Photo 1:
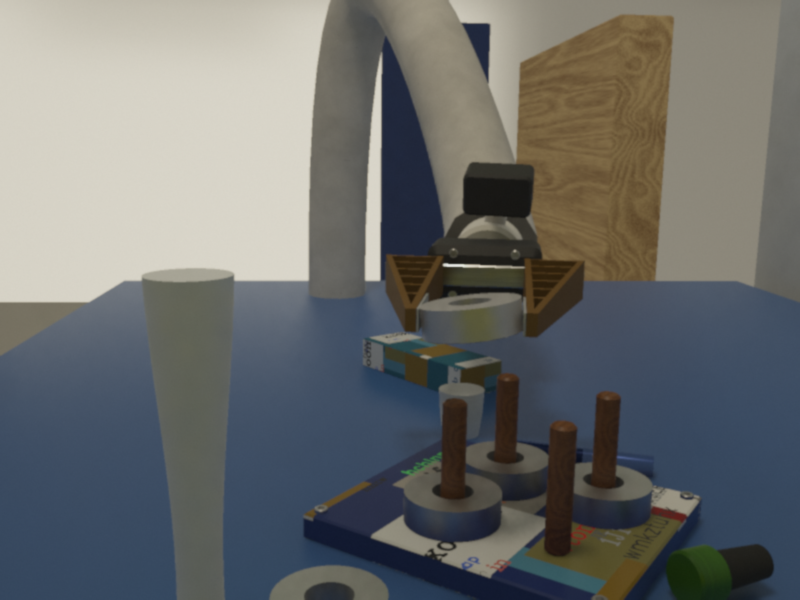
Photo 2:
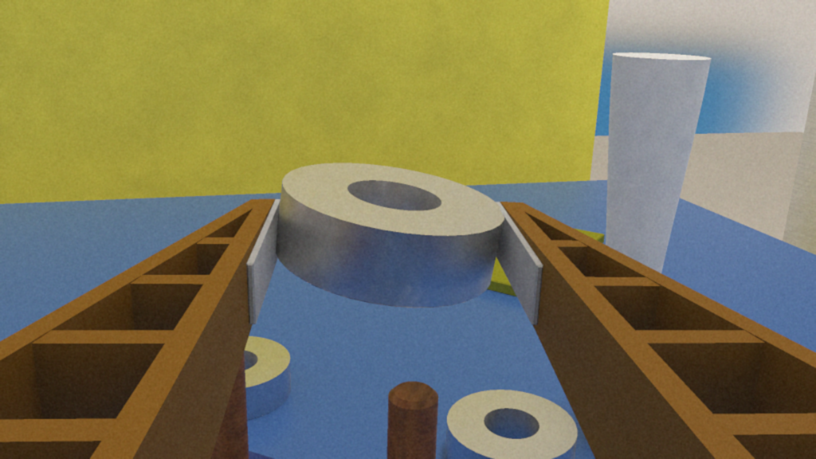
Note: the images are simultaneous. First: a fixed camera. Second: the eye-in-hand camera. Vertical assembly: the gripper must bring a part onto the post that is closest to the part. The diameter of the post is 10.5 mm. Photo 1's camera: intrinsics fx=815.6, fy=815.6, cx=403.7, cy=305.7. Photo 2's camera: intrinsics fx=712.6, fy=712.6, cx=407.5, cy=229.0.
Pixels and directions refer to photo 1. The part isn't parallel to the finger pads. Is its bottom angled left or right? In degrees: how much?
8° right
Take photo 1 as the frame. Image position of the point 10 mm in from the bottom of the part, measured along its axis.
(470, 309)
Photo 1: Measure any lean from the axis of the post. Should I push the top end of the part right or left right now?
Right
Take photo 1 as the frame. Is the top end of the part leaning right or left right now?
Left
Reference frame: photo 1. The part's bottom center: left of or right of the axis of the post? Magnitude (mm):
7 mm right
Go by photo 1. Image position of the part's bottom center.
(473, 333)
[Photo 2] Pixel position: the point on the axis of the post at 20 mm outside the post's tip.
(416, 302)
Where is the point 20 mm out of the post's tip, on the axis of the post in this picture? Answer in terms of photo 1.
(456, 354)
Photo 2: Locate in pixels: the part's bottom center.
(384, 259)
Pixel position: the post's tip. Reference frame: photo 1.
(455, 401)
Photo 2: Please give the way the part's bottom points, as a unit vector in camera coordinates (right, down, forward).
[-0.16, 0.93, 0.32]
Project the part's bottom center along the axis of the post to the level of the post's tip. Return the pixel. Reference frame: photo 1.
(471, 401)
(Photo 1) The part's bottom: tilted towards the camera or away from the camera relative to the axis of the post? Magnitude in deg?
2° towards
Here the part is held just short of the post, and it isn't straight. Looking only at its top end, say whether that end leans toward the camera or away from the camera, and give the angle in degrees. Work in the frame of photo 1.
Away from the camera, 2°
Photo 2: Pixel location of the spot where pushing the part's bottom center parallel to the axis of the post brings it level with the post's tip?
(381, 392)
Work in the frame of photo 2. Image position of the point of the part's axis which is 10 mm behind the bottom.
(392, 211)
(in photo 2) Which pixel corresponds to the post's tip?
(413, 391)
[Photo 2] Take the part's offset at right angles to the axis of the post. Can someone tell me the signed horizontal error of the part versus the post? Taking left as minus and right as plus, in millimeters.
-7 mm
